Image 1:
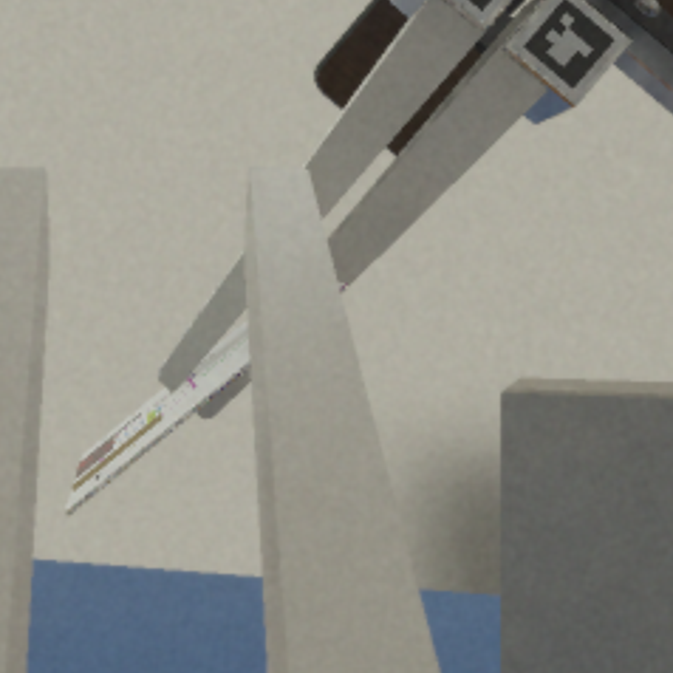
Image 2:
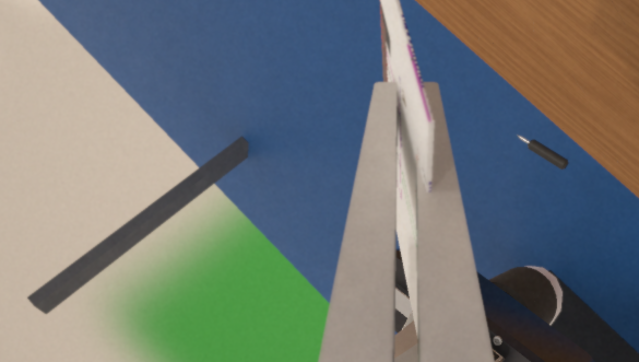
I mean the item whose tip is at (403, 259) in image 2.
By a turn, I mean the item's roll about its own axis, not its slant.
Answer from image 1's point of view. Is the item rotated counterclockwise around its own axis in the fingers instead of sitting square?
no
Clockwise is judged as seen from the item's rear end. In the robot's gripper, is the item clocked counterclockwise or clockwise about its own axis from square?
counterclockwise
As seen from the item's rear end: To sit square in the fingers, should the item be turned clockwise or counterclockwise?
clockwise
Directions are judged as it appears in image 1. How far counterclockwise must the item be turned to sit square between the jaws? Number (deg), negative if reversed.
10
